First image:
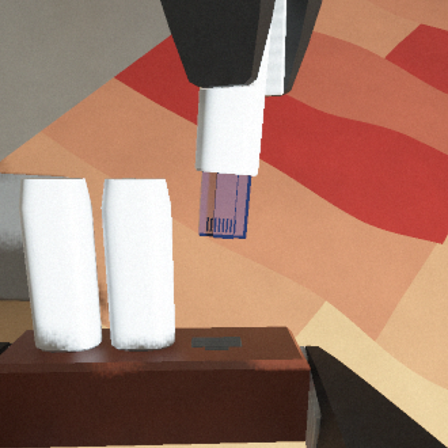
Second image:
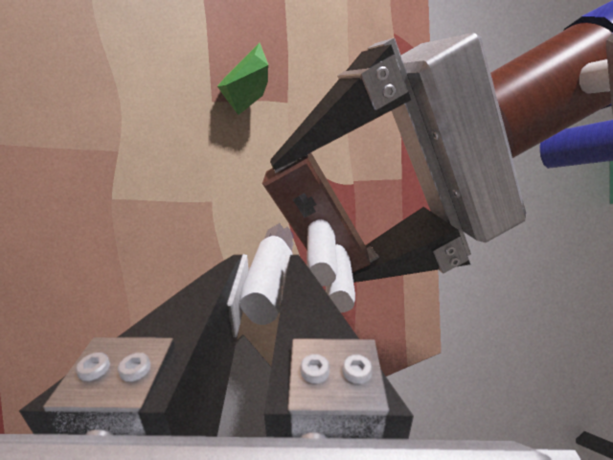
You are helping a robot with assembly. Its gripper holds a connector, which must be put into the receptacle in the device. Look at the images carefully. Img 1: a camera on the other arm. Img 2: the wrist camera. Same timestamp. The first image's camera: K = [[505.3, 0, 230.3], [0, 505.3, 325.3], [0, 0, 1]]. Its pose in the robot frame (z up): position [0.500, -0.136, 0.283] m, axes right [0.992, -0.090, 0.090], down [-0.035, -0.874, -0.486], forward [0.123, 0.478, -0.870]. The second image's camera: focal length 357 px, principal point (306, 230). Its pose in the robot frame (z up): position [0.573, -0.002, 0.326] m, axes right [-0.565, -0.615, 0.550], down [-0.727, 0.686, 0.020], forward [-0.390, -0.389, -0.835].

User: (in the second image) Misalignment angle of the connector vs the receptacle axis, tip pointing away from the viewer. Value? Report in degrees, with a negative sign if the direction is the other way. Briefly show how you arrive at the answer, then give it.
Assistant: If it were straight, the connector would be seen about 30° from end-on
It's seen about 28° from end-on
Its tail end leans 30 - 28 = 2° toward the viewer, so its tip points away from the viewer
Final answer: 2

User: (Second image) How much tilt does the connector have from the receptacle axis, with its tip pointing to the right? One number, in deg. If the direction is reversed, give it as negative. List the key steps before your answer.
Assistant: Tip at (280, 235)
50 mm back along its center line: (260, 303)
If it were straight, that would be at (268, 310)
The difference has a component of 8.6 px to the left
At about 3.01 px/mm, that's 8.6 / 3.01 = 2.9 mm
Its tail end leans asin(2.9 / 50) = 3° that way, so its tip points to the right
Final answer: 3

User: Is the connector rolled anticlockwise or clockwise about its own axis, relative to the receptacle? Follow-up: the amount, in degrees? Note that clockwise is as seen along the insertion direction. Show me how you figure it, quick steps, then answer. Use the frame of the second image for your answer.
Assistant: Across its tip, its midline runs from (273, 226) to (287, 245)
Matched to the receptacle, that would run from (274, 225) to (287, 245)
So it's rolled about 2° anticlockwise
Final answer: 2 degrees anticlockwise

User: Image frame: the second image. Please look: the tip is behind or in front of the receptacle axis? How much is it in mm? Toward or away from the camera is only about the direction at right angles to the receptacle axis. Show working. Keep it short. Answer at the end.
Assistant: The second image: tip at (280, 235), receptacle at (304, 205)
The first image: tip at (221, 235), receptacle at (216, 341)
Let g be the gap along the axis, d the offset away from the second image's camera, and s the offset to the right in the second image
s ≈ -9.7 mm
In the second image it looks 14.4 mm out along the axis: 0.42 g + 0.9 d + 0.06 s = 14.4
In the first image it looks 26.4 mm out along the axis: 0.94 g + 0.2 d - 0.28 s = 26.4
Solving: g = 24.0 mm, d = 5.4 mm
Final answer: 5.4 mm behind
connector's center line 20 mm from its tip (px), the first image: (227, 151)
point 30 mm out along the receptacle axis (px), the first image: (215, 216)
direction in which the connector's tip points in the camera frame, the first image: [-0.08, 0.95, 0.29]
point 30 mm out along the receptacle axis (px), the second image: (302, 234)
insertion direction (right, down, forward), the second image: [0.02, -0.48, 0.88]
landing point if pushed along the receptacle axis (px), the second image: (284, 212)
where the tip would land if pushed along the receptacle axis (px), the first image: (221, 327)

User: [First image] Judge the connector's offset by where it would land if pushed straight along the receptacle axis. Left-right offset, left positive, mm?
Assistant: -1.3 mm

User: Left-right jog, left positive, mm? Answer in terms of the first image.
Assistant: 1.3 mm
